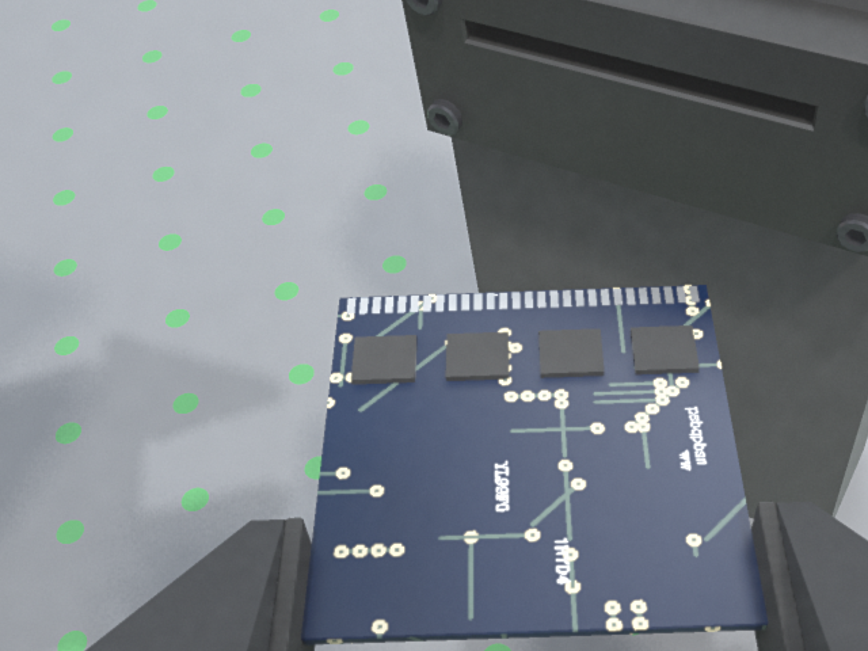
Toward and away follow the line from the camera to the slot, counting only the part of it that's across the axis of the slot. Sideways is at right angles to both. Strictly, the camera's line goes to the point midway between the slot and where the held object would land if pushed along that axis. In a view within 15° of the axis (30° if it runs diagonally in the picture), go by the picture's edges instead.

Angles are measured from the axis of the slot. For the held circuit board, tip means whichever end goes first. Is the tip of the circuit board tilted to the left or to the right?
The tip is tilted to the left.
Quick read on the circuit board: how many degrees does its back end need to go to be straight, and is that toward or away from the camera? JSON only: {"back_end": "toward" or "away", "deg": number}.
{"back_end": "away", "deg": 18}
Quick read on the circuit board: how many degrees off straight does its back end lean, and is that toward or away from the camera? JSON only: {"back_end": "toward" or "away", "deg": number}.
{"back_end": "toward", "deg": 18}
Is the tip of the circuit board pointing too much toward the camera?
No
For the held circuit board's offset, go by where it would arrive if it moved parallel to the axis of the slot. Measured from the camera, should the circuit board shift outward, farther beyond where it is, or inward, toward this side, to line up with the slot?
Inward
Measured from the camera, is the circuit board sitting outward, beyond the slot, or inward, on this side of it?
Outward
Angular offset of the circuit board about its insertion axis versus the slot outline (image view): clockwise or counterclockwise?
clockwise
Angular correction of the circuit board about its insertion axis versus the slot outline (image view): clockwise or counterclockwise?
counterclockwise
